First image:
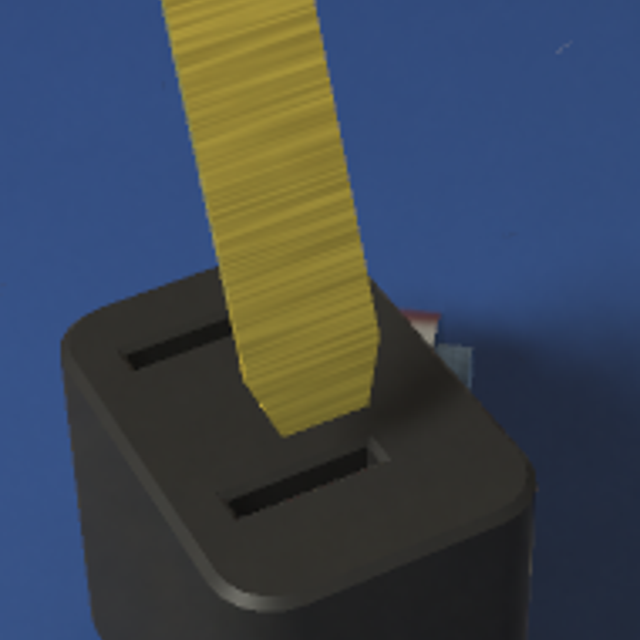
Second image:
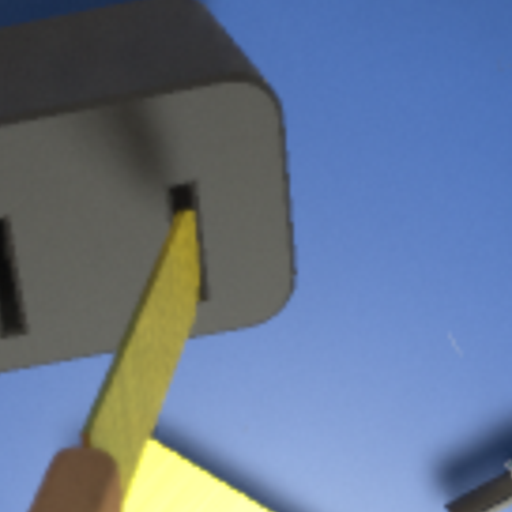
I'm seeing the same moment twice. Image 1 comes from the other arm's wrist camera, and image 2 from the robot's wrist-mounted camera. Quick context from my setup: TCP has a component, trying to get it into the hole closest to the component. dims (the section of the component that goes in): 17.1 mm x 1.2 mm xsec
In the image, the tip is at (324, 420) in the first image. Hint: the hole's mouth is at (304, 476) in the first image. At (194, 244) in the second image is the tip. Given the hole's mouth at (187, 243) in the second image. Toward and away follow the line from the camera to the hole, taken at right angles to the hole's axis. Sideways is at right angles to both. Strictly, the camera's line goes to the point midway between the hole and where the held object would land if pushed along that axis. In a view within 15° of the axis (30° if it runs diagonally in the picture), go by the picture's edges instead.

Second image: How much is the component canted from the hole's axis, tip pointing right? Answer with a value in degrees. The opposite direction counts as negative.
19
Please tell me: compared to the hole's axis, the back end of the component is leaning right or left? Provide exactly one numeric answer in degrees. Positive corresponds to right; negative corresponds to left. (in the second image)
-19
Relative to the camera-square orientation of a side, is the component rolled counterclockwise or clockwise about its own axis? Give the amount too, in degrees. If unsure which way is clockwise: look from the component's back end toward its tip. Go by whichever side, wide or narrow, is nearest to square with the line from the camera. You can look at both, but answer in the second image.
counterclockwise, 24°
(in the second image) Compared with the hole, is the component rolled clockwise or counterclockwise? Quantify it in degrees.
clockwise, 1°
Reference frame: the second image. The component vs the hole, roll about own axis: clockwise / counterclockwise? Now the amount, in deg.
clockwise, 1°
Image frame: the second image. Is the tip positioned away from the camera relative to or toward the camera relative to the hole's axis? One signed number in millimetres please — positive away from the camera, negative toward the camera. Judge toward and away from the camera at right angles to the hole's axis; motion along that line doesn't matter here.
-2.8
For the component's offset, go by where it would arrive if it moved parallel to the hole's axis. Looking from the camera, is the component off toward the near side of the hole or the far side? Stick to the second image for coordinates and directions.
Near side
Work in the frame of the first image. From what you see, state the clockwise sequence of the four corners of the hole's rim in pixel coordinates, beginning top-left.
(226, 496), (367, 440), (380, 457), (238, 513)
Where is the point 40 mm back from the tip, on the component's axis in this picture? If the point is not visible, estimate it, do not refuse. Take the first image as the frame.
(259, 101)
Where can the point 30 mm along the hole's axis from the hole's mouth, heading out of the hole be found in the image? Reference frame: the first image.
(298, 285)
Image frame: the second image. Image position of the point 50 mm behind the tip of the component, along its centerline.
(129, 406)
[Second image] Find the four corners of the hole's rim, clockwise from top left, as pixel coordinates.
(170, 188), (191, 184), (203, 296), (183, 300)
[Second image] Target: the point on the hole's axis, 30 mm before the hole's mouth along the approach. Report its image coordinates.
(226, 321)
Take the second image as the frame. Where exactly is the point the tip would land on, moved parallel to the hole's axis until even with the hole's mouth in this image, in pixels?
(185, 225)
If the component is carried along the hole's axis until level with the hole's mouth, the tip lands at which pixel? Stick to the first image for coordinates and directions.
(325, 467)
